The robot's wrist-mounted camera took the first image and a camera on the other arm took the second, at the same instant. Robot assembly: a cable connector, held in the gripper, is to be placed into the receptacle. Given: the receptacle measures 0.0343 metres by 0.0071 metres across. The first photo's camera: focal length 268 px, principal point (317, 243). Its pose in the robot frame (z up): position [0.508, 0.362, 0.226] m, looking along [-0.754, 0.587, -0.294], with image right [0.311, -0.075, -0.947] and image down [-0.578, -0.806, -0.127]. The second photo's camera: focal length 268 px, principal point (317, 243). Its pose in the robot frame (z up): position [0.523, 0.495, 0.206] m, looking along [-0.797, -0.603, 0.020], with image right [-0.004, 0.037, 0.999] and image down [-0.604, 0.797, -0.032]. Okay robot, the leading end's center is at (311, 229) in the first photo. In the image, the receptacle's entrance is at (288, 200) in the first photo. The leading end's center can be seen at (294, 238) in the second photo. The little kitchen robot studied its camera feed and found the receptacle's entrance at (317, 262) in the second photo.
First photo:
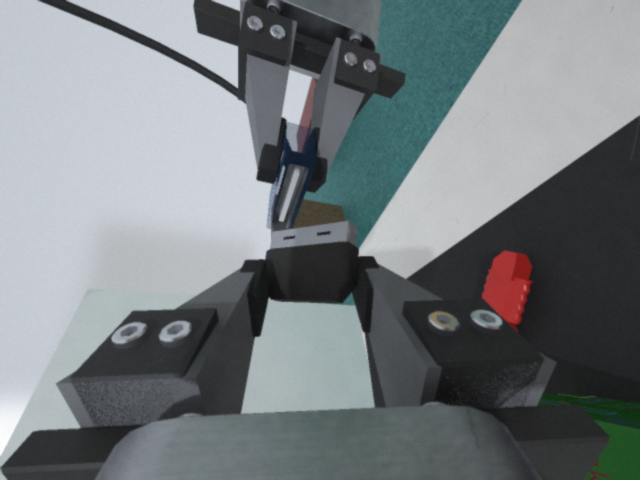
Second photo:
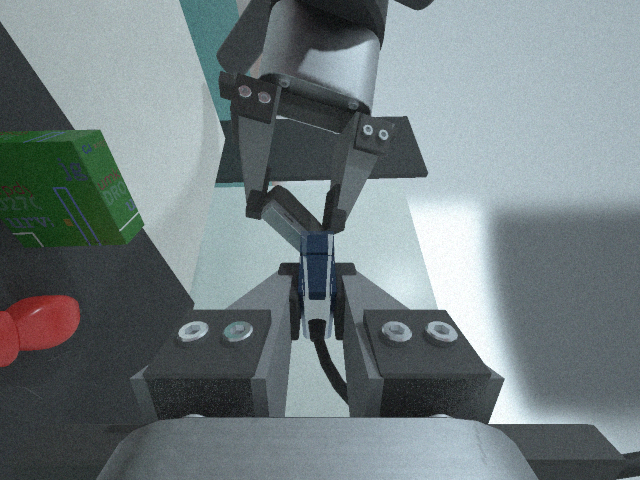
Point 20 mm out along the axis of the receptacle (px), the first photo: (286, 241)
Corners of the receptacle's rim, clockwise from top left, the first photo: (289, 163), (309, 168), (287, 229), (271, 226)
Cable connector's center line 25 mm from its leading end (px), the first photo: (305, 296)
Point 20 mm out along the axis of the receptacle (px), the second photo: (317, 224)
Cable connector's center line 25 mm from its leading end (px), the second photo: (299, 212)
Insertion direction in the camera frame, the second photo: [0.00, 0.79, -0.61]
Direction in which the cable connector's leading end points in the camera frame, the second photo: [-0.02, 0.54, -0.84]
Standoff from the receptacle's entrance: 12 mm
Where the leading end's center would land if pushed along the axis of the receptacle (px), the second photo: (293, 263)
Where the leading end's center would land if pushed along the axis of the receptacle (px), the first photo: (311, 206)

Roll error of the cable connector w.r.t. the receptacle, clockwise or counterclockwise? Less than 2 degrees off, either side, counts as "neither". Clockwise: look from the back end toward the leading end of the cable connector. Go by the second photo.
Clockwise

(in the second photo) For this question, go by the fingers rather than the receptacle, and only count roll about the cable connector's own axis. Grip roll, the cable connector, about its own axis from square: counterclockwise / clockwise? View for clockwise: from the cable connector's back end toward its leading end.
Counterclockwise

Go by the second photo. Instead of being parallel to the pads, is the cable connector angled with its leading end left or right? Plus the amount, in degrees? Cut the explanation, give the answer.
Left, 7 degrees

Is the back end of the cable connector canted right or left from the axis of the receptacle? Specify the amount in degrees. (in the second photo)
Right, 2 degrees

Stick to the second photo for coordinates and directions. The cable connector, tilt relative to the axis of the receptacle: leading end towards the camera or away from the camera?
Towards

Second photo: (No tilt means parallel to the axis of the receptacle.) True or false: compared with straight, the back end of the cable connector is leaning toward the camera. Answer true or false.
false

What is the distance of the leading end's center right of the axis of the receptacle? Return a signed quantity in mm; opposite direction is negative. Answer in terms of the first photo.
9
